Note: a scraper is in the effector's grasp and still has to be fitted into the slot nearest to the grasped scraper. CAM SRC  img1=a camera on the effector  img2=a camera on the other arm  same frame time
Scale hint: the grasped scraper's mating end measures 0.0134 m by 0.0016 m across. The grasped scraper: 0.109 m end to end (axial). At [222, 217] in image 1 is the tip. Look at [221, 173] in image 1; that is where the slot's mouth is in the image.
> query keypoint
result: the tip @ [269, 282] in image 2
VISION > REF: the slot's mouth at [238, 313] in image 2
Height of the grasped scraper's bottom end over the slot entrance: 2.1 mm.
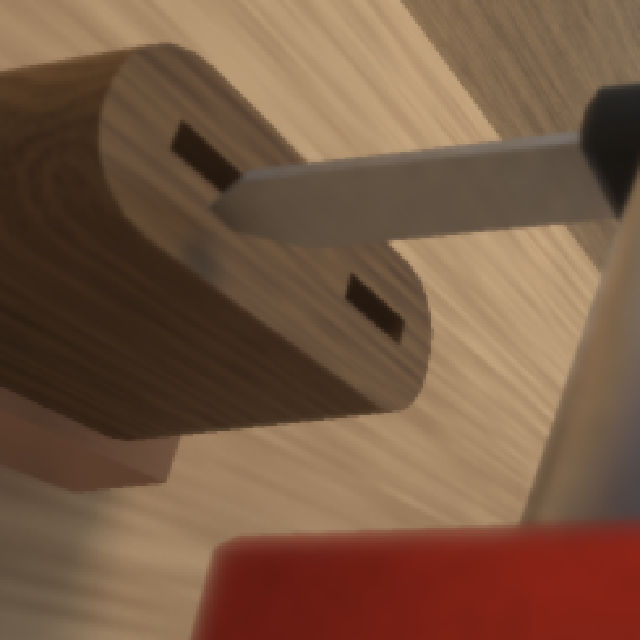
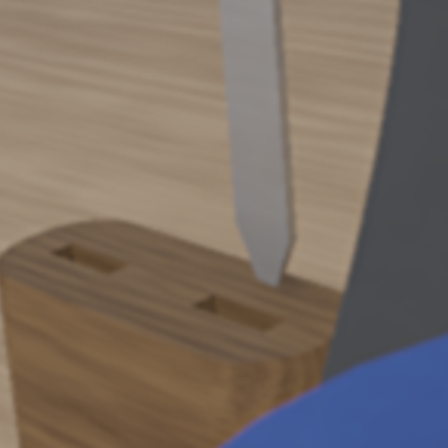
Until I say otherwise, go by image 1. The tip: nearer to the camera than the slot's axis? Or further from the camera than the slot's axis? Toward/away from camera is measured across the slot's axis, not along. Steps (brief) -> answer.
Image 1: tip at [222, 217], slot at [221, 173]
Image 2: tip at [269, 282], slot at [238, 313]
Let g be the gap along the axis, d the offset away from image 1's camera, and s the offset downward in image 1
s ≈ 5.3 mm
In image 1 it looks -0.9 mm out along the axis: 0.8 g + 0.6 d - 0.01 s = -0.9
In image 2 it looks 5.1 mm across the axis (right is positive): -0.98 d + 0.21 s = 5.1
Solving: g = 2.0 mm, d = -4.1 mm
Answer: Nearer

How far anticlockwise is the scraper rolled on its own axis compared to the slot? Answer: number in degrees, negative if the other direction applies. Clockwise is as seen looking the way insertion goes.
-5

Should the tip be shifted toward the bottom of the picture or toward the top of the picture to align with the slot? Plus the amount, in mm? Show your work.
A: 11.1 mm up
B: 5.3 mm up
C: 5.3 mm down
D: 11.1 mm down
Tip at [222, 217], slot at [221, 173]
Gap along the axis ≈ 2.1 mm
Pushed straight in, it lands at [206, 219]
Its miss has a component of 43.6 px toward the bottom of the picture
Scale that way ≈ 8.24 px/mm
Offset = 43.6 / 8.24 = 5.3 mm
Answer: B

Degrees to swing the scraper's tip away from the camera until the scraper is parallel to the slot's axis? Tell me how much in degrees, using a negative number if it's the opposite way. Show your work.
If it were straight, the scraper would be seen about 53° from end-on
It's seen about 51° from end-on
Its back end leans 53 - 51 = 2° nearer to the camera, so its tip points further from the camera
Answer: -2
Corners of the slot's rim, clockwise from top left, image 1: [181, 118], [266, 194], [257, 223], [169, 148]
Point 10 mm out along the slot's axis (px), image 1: [294, 162]
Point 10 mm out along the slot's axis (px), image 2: [230, 247]
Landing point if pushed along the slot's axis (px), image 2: [270, 295]

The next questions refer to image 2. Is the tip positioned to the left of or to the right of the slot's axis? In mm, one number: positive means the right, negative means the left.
5.0

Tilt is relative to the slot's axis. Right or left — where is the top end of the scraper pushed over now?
It is pushed over to the right.

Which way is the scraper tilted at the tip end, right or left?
Left

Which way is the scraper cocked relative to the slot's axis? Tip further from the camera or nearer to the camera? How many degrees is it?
1° nearer
